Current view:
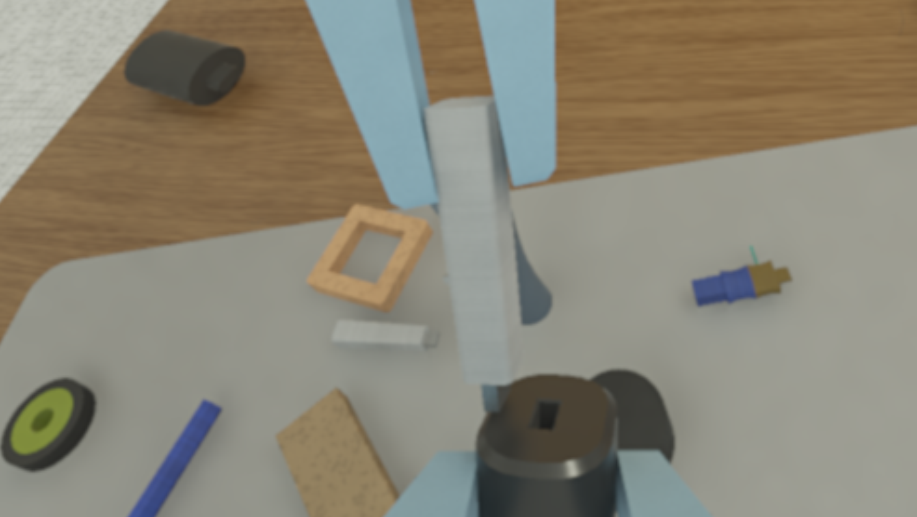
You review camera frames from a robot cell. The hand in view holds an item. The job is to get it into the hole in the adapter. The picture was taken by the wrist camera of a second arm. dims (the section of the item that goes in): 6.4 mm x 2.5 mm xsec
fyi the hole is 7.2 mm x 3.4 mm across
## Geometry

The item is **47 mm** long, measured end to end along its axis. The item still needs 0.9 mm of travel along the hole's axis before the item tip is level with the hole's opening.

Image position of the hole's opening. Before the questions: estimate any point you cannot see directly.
(545, 413)

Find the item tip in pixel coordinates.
(497, 400)

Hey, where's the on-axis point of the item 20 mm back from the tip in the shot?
(483, 279)

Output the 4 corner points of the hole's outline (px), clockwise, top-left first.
(538, 399), (559, 401), (552, 428), (529, 427)

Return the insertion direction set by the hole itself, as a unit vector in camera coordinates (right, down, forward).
[0.03, 0.99, 0.15]

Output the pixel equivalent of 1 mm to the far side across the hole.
3.8

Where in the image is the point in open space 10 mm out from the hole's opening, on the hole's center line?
(543, 352)

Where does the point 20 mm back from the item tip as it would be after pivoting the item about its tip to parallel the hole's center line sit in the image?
(492, 279)

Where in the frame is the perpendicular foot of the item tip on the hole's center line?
(545, 408)

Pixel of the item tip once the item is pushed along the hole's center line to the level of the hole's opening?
(497, 406)

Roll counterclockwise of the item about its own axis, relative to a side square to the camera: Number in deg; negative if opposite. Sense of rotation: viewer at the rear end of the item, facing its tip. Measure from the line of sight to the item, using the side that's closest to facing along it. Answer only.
-20

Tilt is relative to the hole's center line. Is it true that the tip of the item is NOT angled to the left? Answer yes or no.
yes

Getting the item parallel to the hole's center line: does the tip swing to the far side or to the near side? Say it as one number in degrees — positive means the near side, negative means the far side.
-1

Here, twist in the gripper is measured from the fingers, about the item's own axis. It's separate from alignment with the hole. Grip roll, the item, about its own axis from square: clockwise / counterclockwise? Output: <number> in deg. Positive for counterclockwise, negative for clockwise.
-15

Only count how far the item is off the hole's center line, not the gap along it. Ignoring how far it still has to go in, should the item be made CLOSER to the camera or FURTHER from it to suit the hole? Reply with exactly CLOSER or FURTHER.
CLOSER
